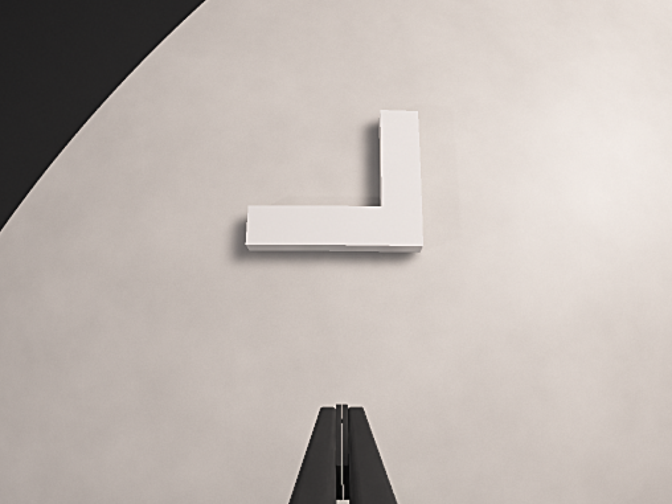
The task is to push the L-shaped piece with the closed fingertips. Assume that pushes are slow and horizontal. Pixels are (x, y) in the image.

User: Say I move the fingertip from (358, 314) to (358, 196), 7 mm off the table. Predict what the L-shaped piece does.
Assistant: It slides along with almost no turn.
